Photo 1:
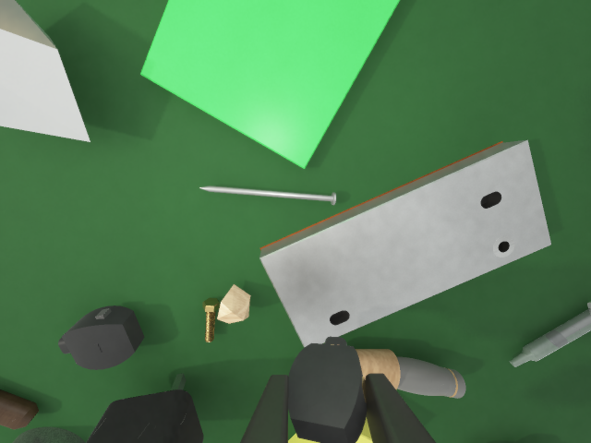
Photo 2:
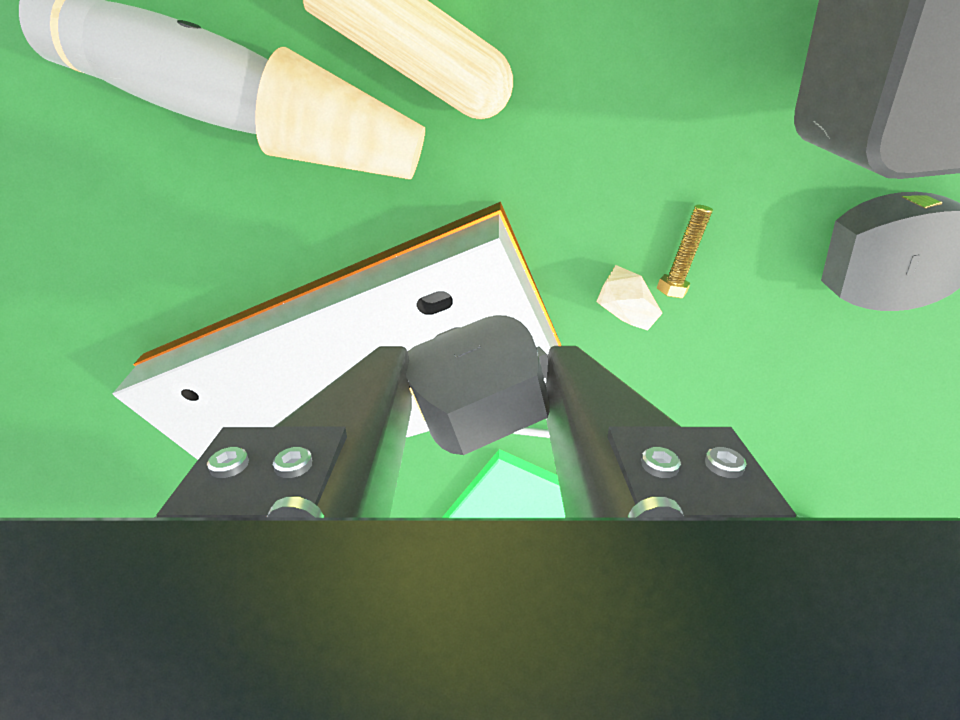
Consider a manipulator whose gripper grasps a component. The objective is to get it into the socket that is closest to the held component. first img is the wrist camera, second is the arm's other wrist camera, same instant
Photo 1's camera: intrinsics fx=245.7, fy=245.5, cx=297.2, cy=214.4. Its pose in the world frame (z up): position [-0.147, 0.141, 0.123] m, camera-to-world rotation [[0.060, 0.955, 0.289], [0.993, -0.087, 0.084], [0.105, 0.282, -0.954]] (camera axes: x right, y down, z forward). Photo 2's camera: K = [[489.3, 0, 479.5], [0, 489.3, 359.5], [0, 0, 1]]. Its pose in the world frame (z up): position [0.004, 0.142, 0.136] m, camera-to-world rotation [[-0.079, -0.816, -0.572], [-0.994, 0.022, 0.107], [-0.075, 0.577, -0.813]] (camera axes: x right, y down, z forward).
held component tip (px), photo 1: [336, 341]
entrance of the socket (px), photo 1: [339, 317]
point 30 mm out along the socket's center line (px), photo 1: [357, 363]
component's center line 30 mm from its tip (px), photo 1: [322, 414]
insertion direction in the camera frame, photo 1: [-0.06, -0.19, 0.98]
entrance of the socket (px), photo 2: [434, 303]
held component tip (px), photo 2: [449, 338]
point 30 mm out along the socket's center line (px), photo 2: [421, 378]
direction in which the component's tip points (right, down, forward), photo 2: [-0.31, -0.44, 0.84]
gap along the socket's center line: 16.3 mm
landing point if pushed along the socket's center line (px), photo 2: [454, 301]
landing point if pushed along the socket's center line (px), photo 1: [329, 319]
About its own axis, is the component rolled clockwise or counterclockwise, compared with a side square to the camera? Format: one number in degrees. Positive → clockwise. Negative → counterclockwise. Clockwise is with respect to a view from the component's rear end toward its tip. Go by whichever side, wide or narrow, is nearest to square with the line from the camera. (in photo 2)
12
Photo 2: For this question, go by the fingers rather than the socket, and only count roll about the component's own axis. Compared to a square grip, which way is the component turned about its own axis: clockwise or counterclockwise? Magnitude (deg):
counterclockwise, 16 degrees
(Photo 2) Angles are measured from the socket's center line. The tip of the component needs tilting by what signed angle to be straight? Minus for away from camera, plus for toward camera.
+17°
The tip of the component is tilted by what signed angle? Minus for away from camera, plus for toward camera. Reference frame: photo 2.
-17°
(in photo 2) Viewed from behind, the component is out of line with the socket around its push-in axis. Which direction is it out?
Clockwise
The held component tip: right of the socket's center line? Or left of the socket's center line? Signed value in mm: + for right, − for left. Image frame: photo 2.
5.2
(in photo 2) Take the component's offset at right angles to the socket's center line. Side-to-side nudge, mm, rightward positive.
-5.2 mm
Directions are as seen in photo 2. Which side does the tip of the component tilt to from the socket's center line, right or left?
left
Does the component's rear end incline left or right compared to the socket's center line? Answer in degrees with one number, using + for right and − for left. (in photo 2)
17
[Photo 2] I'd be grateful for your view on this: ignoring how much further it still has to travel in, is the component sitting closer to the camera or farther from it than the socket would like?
closer
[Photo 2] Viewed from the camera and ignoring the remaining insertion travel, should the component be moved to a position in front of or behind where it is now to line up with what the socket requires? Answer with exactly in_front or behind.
behind
